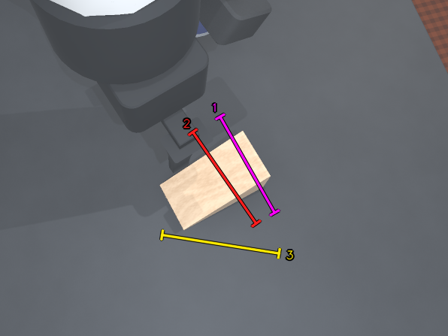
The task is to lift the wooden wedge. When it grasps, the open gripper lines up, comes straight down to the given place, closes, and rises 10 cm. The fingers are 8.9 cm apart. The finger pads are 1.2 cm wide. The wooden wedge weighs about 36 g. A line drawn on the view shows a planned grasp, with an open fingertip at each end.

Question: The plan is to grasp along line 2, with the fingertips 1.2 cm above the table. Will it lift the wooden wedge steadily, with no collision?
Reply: Yes.
